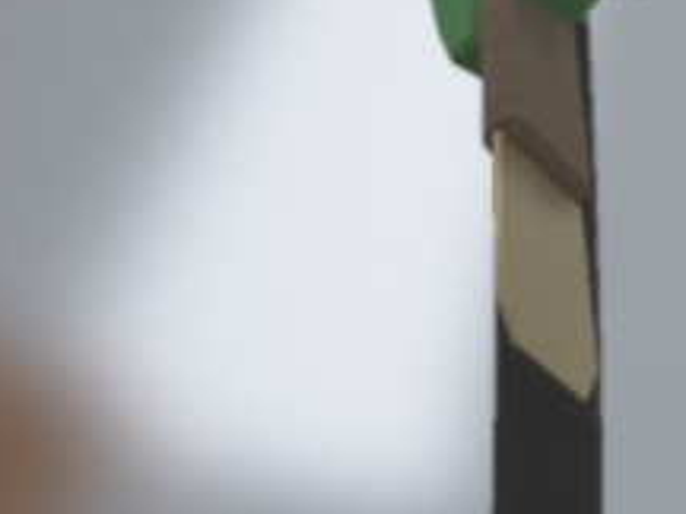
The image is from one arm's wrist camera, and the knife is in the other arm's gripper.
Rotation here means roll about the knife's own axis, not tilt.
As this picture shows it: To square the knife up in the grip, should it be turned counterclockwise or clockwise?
Counterclockwise
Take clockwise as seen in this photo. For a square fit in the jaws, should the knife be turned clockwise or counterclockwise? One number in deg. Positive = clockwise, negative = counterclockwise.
-18
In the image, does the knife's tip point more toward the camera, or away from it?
Toward
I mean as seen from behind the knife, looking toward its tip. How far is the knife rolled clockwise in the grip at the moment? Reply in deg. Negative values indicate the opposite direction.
-18
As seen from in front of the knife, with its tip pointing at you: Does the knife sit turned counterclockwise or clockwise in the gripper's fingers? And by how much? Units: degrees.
Clockwise, 18°
